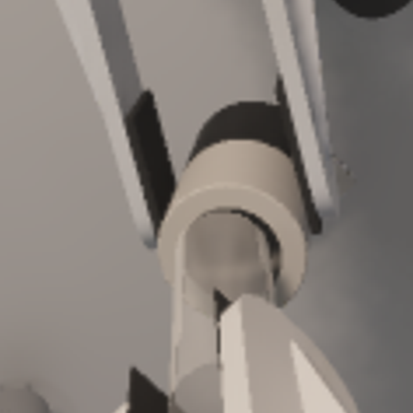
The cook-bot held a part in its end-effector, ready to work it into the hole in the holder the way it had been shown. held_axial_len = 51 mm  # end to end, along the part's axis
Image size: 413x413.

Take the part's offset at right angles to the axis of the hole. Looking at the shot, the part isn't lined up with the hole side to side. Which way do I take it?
Right

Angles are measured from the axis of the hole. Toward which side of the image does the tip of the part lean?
Left

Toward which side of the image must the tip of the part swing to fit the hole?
Right
